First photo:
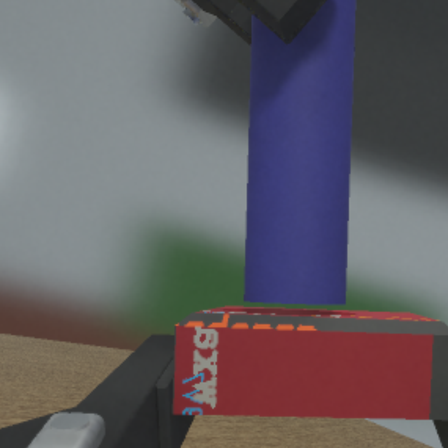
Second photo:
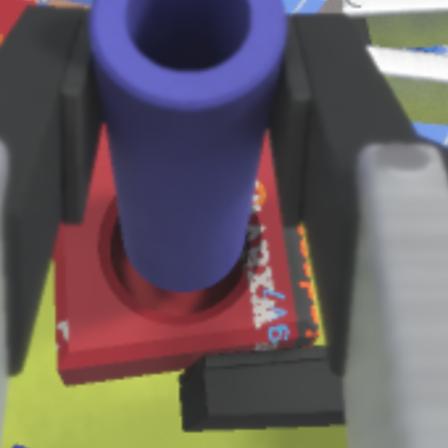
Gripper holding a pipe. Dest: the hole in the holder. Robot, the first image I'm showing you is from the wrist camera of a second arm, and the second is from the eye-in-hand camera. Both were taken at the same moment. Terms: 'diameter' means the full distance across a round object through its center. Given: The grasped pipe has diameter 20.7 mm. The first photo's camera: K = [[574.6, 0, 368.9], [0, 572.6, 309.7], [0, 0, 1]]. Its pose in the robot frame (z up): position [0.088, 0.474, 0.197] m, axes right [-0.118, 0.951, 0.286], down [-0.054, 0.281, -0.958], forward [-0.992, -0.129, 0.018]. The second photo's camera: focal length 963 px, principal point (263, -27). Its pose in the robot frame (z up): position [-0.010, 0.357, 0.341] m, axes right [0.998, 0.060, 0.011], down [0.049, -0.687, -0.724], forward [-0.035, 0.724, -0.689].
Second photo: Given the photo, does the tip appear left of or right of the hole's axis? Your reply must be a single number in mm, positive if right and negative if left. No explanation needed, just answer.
1
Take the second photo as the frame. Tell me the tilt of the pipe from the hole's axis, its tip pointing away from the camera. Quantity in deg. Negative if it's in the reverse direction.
0
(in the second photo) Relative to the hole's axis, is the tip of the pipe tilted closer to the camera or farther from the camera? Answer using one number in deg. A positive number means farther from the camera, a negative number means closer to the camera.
0
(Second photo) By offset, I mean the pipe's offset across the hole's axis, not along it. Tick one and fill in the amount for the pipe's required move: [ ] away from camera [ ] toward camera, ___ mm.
Toward camera, 1 mm
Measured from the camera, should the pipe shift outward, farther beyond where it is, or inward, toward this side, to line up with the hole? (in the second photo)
Inward
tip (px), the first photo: (295, 302)
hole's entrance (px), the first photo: (289, 311)
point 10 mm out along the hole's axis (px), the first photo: (291, 263)
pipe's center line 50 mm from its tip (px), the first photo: (302, 56)
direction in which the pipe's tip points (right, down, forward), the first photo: [-0.03, 1.00, 0.03]
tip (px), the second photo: (184, 230)
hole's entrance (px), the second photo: (180, 240)
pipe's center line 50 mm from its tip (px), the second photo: (186, 109)
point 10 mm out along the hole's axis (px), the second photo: (181, 221)
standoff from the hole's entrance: 2 mm
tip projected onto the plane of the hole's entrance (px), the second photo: (184, 233)
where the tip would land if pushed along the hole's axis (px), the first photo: (295, 312)
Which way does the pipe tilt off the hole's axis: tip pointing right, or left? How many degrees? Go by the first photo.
0°
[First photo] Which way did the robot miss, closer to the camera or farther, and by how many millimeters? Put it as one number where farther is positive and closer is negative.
-1 mm
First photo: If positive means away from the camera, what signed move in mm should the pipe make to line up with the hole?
+1 mm
